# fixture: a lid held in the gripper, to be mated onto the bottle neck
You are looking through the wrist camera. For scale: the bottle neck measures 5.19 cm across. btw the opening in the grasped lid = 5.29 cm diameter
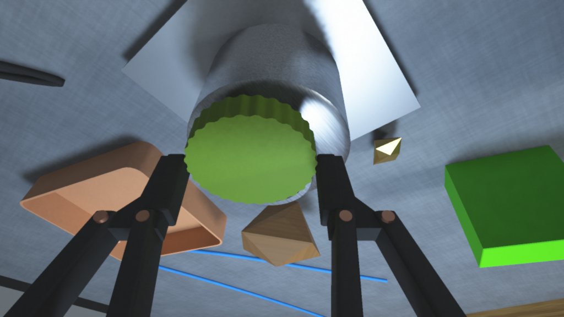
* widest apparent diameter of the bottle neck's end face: 92 px
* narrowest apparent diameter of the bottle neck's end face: 59 px
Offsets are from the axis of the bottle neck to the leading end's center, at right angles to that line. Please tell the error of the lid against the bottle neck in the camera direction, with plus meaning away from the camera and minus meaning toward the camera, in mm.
-26.6 mm
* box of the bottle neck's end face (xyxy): [219, 146, 311, 205]
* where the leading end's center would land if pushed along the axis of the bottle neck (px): [254, 141]
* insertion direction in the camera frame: [0.04, -0.72, 0.69]
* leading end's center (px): [253, 146]
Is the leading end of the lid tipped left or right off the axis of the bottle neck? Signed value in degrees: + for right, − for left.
-2
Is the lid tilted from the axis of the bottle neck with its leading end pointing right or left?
left
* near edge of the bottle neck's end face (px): [270, 146]
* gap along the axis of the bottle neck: 3.0 mm
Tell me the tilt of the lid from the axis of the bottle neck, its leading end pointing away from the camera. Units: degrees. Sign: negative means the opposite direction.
0
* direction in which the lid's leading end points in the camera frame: [0.00, -0.73, 0.69]
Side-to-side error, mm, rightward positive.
-8.1 mm
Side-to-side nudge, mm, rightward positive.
8.1 mm
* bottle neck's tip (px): [265, 179]
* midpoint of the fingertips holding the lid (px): [252, 162]
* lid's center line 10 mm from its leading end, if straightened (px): [250, 161]
